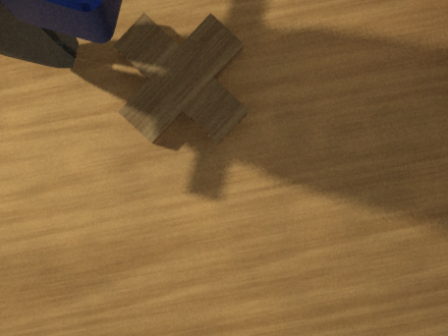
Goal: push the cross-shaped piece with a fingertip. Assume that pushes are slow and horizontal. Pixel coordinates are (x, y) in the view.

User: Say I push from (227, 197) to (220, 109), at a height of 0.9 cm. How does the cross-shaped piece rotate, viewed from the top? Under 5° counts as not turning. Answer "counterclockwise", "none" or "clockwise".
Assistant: counterclockwise
